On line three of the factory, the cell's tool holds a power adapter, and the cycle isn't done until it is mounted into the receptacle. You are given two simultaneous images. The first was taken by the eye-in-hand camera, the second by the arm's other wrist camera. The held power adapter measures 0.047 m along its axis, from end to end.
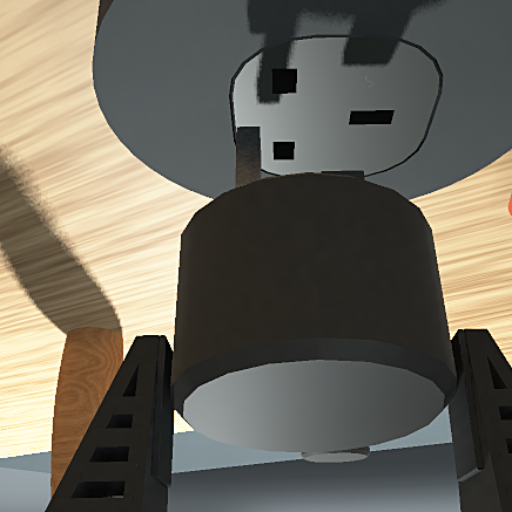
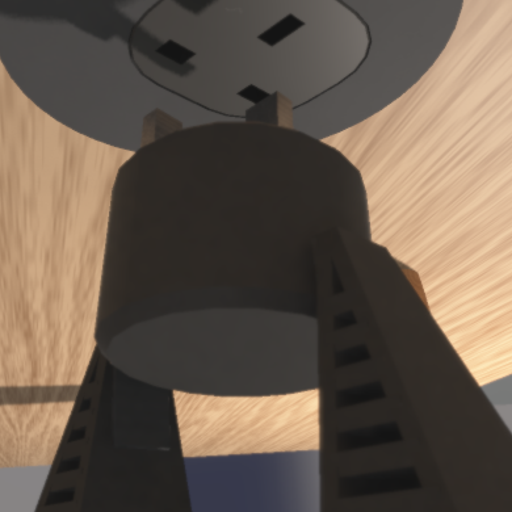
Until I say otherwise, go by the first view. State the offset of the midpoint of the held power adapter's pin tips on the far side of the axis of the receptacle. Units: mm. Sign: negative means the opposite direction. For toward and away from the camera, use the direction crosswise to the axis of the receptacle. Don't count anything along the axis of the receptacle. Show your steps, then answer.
The first view: tip at (301, 176), receptacle at (332, 118)
The second view: tip at (239, 121), receptacle at (251, 50)
Let g be the gap along the axis, d the offset away from the first view's camera, and s the offset to the right in the first view
s ≈ -6.5 mm
In the first view it looks 10.3 mm out along the axis: 0.8 g + 0.6 d + 0.02 s = 10.3
In the second view it looks -4.0 mm across the axis (right is positive): 0.69 d + 0.73 s = -4.0
Solving: g = 12.2 mm, d = 1.1 mm
Answer: 1.1
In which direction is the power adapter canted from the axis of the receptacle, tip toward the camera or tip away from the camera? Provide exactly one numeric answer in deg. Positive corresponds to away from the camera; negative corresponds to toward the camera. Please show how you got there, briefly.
Tip at (301, 176)
30 mm back along its center line: (308, 316)
If it were straight, that would be at (307, 325)
The difference has a component of 8.0 px toward the camera
At about 2.0 px/mm, that's 8.0 / 2.0 = 4.0 mm
Its rear end leans asin(4.0 / 30) = 8° that way, so its tip points away from the camera
Answer: 8
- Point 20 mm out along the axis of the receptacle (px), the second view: (262, 139)
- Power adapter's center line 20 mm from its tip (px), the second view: (238, 211)
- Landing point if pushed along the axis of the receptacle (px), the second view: (233, 70)
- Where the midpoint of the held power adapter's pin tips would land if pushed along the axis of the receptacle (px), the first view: (299, 123)
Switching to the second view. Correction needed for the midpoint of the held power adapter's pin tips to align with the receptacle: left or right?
Right
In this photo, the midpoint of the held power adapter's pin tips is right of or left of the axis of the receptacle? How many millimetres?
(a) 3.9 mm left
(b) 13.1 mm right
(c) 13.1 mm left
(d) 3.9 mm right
a
